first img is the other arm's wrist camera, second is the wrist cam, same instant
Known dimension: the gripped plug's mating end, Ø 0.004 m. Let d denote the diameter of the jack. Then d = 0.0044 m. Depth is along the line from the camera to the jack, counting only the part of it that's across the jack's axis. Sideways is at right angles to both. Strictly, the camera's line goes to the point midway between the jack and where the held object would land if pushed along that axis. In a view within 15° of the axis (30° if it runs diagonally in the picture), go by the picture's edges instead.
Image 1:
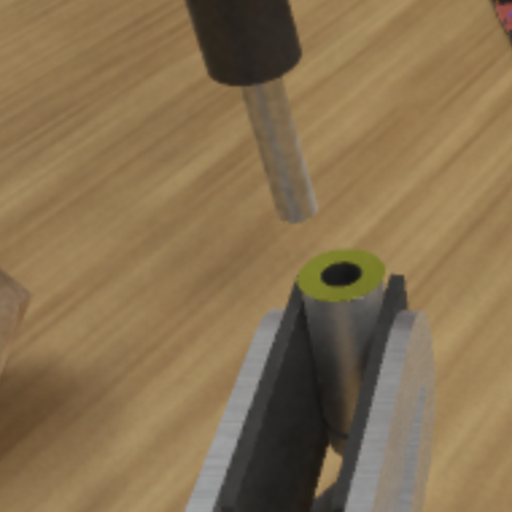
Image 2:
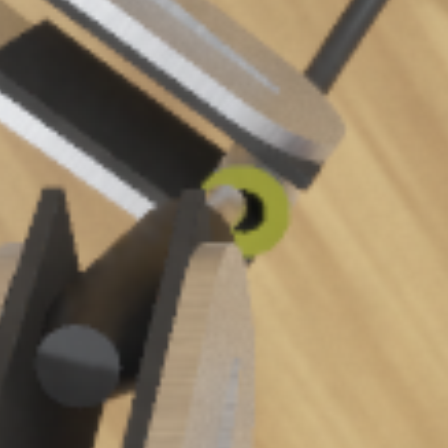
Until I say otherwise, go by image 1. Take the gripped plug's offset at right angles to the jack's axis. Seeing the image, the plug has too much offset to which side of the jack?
The left
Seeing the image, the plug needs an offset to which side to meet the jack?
The right
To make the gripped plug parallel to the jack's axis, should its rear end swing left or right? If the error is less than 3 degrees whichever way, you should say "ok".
right
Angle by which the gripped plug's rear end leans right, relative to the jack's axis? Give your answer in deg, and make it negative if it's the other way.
-5
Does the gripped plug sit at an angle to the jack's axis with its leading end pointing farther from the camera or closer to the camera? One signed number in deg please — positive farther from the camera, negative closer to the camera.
3
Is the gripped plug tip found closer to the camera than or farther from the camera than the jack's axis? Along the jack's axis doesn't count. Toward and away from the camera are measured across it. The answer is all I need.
closer
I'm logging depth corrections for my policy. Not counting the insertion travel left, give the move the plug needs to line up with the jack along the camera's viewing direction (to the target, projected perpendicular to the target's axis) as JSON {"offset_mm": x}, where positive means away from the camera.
{"offset_mm": 1.3}
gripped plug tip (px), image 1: (298, 215)
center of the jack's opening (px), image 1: (341, 274)
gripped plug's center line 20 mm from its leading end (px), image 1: (249, 41)
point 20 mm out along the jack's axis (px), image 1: (316, 108)
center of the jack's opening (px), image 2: (243, 211)
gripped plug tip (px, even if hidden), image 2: (224, 204)
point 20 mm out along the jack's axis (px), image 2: (206, 281)
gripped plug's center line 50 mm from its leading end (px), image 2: (84, 359)
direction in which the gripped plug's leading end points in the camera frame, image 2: [0.05, -0.19, 0.98]
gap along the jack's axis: 9.0 mm
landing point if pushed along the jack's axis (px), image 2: (240, 176)
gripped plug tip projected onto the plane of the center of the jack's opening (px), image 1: (311, 287)
